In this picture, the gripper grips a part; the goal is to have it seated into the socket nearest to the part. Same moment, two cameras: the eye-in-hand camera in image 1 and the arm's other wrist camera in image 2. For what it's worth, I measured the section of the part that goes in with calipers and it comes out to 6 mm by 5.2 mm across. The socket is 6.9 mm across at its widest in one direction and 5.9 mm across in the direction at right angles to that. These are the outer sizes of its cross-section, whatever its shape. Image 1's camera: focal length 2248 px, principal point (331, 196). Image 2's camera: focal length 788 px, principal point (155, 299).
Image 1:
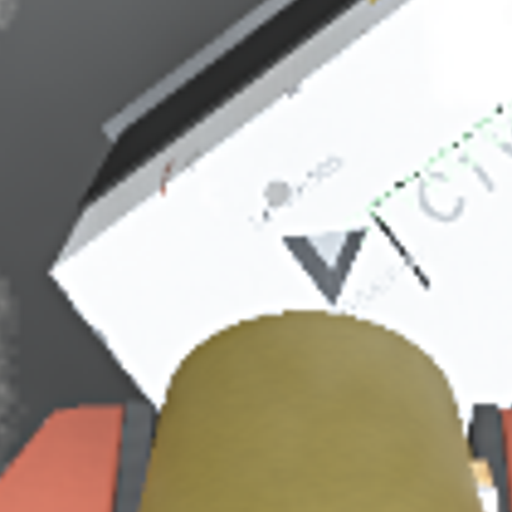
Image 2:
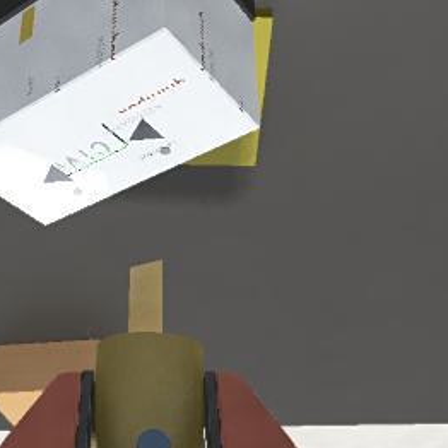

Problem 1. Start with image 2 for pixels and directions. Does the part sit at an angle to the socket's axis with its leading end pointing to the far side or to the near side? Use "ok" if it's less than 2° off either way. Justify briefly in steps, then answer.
If it were straight, the part would be seen about 60° from end-on
It's seen about 60° from end-on
Its back end leans 60 - 60 = 0°
=> ok
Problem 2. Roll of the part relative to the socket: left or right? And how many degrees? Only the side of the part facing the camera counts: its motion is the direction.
40° right
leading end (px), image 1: (309, 352)
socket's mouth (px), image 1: (327, 258)
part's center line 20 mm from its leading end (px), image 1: (311, 442)
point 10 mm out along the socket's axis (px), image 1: (328, 286)
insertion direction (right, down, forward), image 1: [-0.01, -0.17, 0.99]
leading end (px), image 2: (151, 268)
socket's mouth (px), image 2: (145, 132)
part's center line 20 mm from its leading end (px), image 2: (149, 381)
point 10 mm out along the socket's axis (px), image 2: (144, 177)
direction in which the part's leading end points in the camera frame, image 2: [0.01, -0.88, 0.47]
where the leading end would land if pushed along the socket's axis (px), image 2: (152, 132)
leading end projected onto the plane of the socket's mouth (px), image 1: (309, 260)
